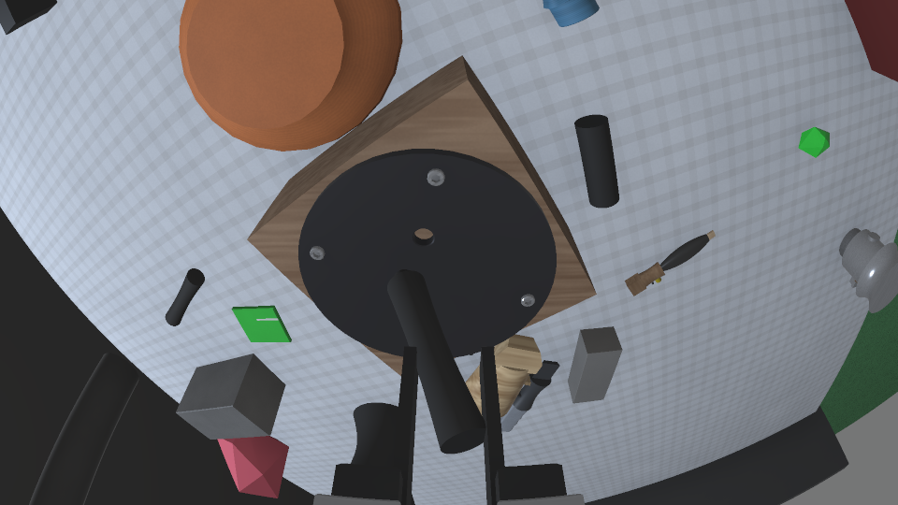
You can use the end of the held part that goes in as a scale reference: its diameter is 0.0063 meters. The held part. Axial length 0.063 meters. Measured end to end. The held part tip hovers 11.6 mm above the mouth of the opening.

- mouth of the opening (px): (423, 237)
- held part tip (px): (402, 276)
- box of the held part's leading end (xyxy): [393, 268, 411, 283]
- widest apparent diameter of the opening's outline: 20 px
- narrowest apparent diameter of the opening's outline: 17 px
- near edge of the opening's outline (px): (424, 229)
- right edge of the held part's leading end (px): (411, 275)
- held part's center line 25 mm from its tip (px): (422, 330)
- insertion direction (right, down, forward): [0.00, -0.59, 0.81]
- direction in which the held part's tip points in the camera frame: [-0.31, -0.60, 0.74]
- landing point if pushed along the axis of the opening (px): (405, 255)
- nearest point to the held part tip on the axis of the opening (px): (421, 257)
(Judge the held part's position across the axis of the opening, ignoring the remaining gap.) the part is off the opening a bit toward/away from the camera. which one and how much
away, 8.7 mm
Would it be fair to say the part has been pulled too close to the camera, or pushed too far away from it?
pushed
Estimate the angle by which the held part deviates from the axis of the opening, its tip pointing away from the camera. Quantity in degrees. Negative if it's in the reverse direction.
-0.1
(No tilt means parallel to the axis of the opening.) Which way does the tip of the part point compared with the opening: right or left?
Left
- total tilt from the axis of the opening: 18.6 deg
